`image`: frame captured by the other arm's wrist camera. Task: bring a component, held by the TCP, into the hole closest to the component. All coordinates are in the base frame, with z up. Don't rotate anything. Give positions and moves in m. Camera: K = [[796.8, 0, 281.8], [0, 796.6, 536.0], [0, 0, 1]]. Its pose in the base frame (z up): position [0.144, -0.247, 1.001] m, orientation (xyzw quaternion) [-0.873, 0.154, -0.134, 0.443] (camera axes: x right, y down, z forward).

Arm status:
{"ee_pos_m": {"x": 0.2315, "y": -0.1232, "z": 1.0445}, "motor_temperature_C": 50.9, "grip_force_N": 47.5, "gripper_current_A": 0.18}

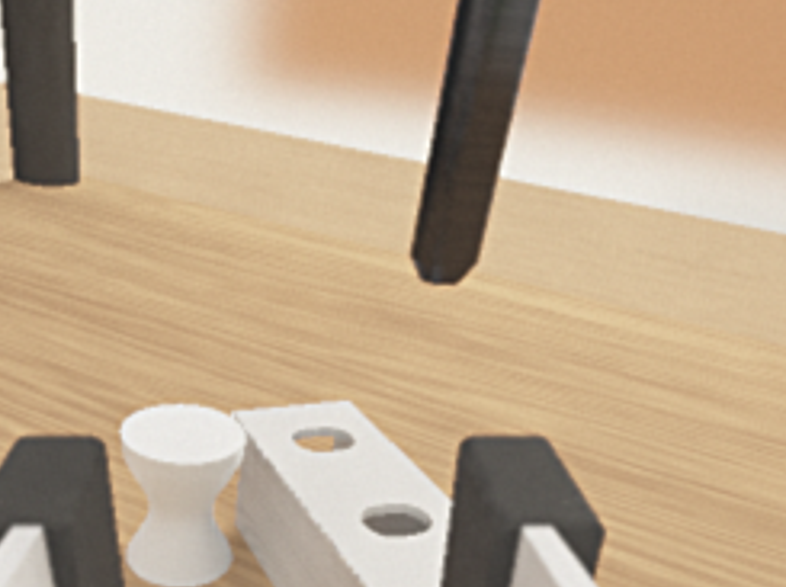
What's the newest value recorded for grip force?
47.5 N

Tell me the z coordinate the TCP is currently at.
1.0445 m

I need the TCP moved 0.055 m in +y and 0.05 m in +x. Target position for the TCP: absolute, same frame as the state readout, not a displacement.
{"x": 0.2815, "y": -0.0682, "z": 1.0445}
